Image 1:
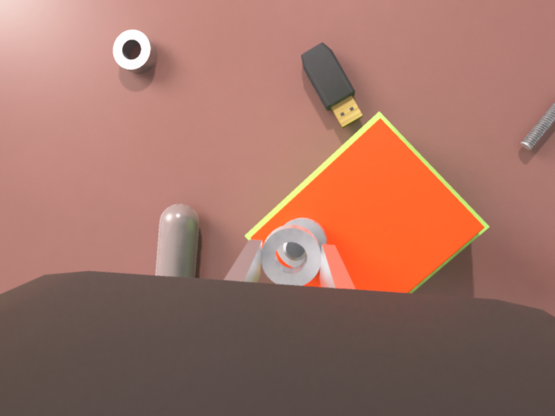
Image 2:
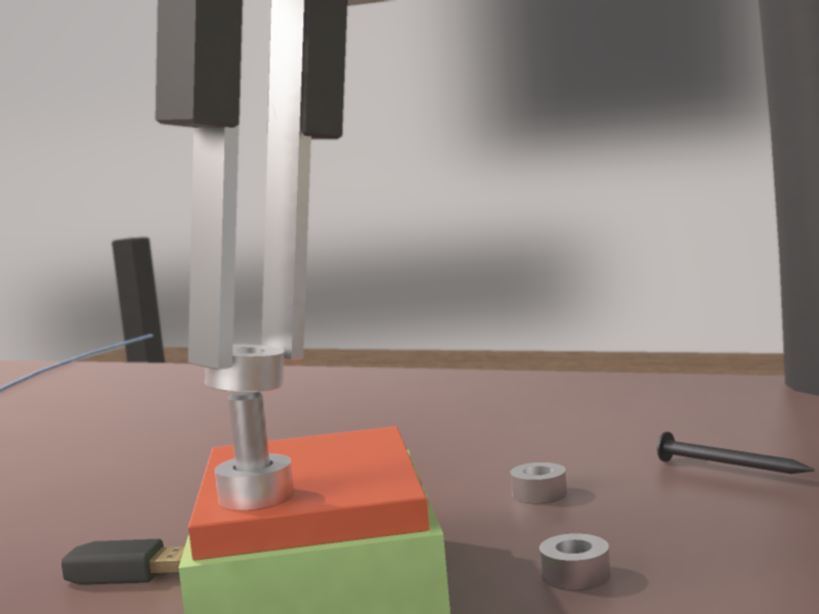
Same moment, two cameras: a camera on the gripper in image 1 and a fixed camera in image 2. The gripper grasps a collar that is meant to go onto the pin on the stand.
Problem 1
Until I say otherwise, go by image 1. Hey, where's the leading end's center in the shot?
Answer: (291, 252)
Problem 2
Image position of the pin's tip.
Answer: (295, 248)
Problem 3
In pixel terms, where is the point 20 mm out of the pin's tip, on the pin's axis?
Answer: (288, 254)
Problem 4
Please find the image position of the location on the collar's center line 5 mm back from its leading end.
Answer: (291, 255)
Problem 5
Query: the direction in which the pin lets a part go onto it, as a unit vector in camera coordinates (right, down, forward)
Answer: [0.15, -0.01, 0.99]
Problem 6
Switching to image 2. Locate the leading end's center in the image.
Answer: (244, 384)
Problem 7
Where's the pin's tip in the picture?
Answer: (244, 392)
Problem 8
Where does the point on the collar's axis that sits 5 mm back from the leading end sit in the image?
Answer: (244, 366)
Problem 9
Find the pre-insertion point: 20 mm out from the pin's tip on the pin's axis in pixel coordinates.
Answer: (236, 321)
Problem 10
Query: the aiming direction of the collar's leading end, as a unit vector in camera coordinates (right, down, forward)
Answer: [-0.05, 0.99, 0.10]
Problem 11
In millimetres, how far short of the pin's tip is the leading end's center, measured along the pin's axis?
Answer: 2.5 mm
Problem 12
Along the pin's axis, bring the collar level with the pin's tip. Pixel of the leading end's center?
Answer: (245, 393)
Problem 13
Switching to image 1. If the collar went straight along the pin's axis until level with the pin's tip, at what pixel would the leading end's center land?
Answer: (292, 252)
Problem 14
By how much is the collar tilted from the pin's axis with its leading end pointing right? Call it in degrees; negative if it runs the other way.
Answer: -6
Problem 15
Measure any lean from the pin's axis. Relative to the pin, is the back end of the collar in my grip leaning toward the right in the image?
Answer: Yes
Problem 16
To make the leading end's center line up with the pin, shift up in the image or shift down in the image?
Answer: up
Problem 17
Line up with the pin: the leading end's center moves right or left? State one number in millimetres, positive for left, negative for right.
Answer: -1.2
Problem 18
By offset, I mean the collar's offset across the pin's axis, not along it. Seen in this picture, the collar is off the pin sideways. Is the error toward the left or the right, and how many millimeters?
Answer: Toward the left, 1.2 mm
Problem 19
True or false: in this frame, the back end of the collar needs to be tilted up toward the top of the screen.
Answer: True
